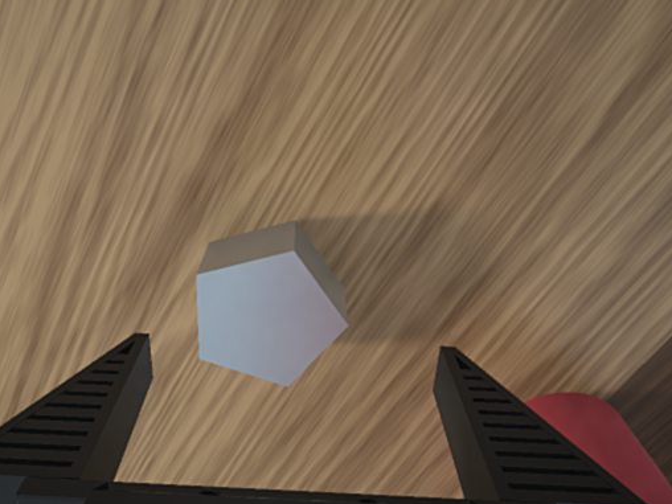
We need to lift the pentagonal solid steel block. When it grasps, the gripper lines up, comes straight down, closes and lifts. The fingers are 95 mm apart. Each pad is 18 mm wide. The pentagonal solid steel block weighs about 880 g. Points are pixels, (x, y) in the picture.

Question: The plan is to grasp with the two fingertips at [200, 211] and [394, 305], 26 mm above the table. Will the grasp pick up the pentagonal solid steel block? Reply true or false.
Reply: false
